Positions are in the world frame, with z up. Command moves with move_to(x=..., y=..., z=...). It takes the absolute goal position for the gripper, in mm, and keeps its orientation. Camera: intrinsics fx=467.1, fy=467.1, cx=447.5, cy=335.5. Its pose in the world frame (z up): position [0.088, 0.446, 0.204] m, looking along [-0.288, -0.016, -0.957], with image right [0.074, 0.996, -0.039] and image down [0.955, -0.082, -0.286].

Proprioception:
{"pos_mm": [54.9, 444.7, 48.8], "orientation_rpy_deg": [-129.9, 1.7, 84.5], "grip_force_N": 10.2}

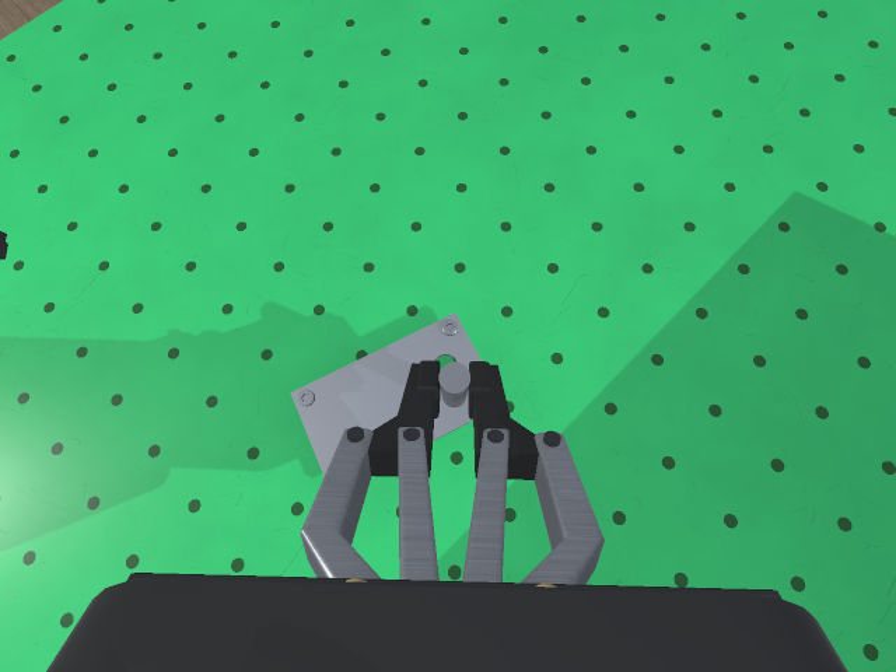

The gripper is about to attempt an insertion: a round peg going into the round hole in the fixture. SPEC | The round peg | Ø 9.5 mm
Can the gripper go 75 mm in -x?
move_to(x=-20.1, y=444.7, z=48.8)
